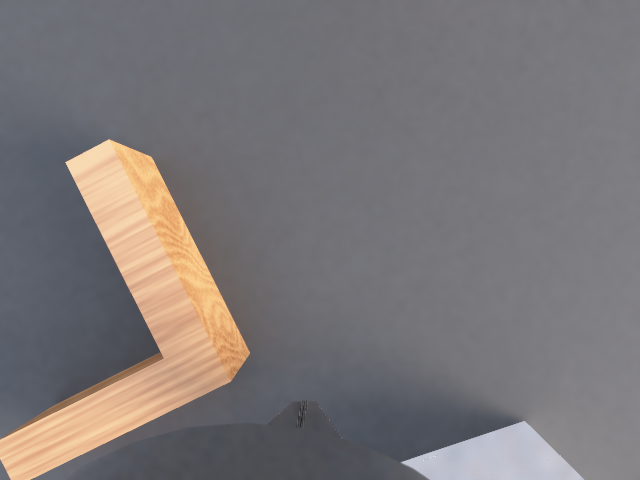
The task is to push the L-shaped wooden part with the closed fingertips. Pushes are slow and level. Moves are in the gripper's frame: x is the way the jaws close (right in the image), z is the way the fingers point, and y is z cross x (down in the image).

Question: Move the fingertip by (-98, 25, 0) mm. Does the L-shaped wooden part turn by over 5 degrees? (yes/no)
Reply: no
